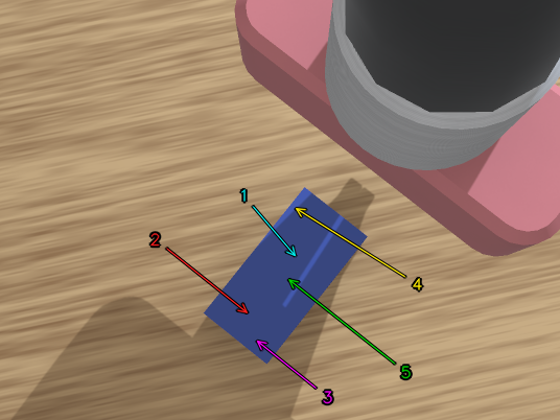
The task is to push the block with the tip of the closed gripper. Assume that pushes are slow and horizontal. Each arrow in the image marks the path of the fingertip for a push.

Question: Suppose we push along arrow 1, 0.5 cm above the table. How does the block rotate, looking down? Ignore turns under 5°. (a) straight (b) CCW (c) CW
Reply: c
